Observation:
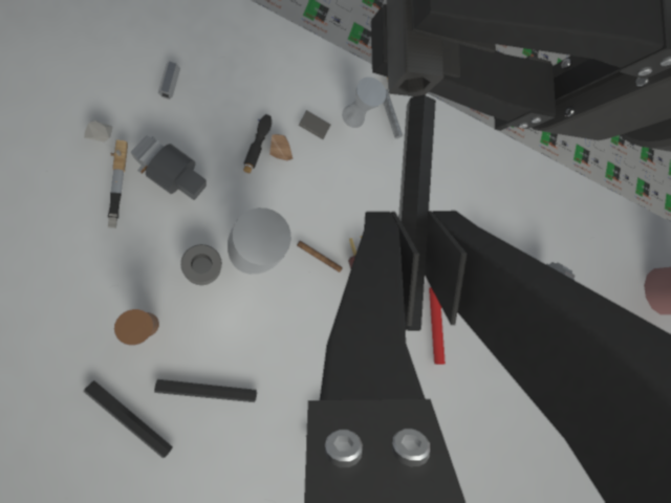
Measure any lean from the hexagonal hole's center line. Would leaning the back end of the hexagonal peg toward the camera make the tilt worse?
Yes
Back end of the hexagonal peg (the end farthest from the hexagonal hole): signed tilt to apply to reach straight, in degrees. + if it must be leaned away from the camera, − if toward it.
3°
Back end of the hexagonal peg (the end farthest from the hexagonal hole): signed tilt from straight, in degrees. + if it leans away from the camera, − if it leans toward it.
-3°
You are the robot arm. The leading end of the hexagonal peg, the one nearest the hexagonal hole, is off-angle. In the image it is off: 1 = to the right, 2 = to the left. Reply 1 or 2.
1
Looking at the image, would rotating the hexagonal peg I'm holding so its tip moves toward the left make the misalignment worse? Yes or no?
No
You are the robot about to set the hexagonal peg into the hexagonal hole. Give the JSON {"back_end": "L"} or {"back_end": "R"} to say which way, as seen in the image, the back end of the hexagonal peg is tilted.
{"back_end": "L"}
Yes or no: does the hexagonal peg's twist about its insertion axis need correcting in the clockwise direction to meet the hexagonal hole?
Yes
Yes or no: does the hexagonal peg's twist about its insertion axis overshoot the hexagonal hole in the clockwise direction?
No
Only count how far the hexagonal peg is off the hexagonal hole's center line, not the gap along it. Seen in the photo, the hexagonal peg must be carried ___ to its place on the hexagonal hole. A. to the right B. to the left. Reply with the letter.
B
